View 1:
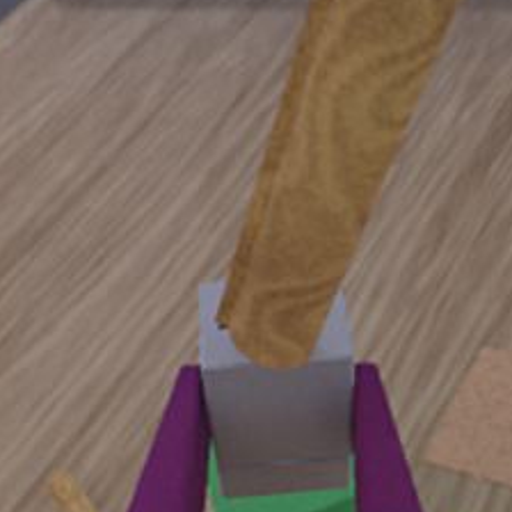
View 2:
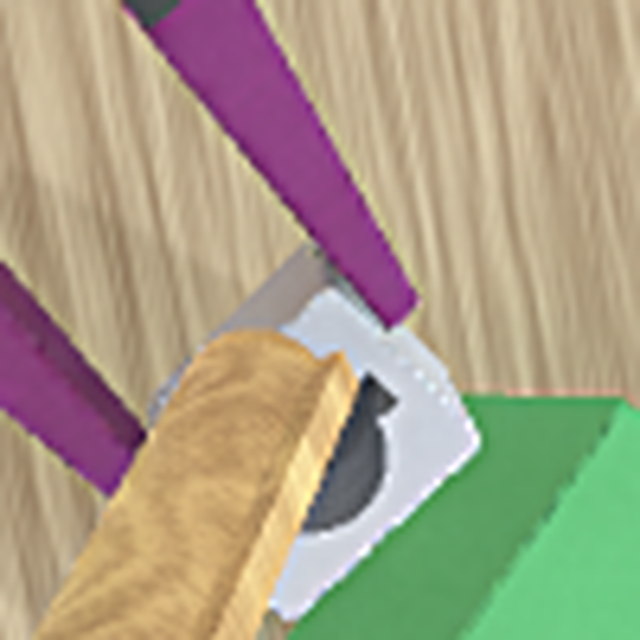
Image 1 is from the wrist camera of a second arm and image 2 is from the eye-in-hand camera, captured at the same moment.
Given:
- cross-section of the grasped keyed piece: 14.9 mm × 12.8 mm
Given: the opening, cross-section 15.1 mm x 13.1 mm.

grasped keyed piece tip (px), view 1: [271, 336]
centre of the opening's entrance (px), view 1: [274, 317]
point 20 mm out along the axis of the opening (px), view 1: [267, 214]
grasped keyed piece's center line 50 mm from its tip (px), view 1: [388, 18]
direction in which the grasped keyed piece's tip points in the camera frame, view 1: [-0.28, 0.68, 0.68]
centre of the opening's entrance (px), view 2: [309, 458]
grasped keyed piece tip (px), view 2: [258, 401]
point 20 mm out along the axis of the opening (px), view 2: [320, 512]
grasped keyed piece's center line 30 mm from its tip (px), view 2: [178, 561]
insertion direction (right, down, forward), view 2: [0.05, -0.27, 0.96]
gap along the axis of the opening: 3.1 mm
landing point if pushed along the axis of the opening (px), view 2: [257, 394]
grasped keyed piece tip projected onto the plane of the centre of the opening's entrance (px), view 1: [272, 350]
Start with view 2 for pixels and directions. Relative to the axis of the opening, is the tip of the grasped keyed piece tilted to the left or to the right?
right
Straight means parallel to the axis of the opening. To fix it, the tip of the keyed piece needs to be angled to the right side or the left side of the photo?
It needs to be angled to the left side.
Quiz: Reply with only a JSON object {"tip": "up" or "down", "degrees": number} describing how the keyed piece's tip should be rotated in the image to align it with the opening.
{"tip": "down", "degrees": 12}
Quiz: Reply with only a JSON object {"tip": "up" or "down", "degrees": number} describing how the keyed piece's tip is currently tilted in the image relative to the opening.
{"tip": "up", "degrees": 12}
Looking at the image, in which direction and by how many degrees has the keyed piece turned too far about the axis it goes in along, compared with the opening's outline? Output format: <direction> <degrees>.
clockwise 20
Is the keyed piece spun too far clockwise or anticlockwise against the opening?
clockwise
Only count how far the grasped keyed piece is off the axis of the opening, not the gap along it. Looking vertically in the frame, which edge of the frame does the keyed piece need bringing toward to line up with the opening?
The bottom edge
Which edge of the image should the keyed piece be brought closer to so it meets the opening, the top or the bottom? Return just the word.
bottom
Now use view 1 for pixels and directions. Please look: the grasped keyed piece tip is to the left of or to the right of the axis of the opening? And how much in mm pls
left, 0.5 mm
